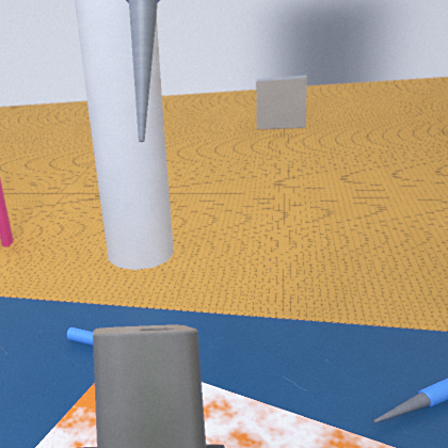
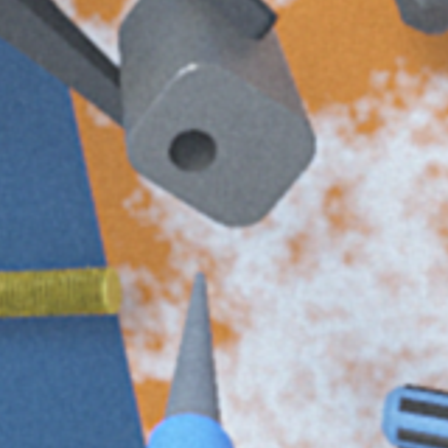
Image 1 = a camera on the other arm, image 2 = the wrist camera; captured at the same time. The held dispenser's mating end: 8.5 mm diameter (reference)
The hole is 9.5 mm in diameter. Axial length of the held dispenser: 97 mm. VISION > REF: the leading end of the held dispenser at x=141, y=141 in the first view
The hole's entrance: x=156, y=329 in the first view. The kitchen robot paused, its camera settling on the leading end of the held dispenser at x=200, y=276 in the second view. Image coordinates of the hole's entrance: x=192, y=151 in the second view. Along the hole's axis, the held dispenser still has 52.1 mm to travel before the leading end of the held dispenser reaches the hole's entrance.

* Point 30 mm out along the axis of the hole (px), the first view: x=150, y=220
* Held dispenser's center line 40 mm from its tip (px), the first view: x=143, y=5
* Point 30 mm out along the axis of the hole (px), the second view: x=206, y=228
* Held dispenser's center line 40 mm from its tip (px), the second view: x=191, y=438
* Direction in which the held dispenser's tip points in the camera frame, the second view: [0.15, -0.36, 0.92]
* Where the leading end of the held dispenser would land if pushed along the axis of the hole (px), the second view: x=177, y=132
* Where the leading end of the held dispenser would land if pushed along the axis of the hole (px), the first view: x=152, y=330
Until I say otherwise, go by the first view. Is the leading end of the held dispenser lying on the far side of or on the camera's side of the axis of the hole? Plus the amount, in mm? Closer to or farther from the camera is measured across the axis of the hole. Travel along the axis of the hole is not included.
Camera's side, 4.9 mm
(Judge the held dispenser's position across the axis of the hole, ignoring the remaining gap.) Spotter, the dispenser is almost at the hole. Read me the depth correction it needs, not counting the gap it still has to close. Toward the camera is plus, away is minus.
-4.9 mm
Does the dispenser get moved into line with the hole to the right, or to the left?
right
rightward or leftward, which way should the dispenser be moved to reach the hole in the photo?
rightward
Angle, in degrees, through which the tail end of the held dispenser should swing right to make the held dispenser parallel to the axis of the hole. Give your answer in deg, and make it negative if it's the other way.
-4
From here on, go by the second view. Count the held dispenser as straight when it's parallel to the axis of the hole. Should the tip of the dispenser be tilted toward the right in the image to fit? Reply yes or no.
no
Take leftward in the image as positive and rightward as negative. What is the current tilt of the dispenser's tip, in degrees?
-6°
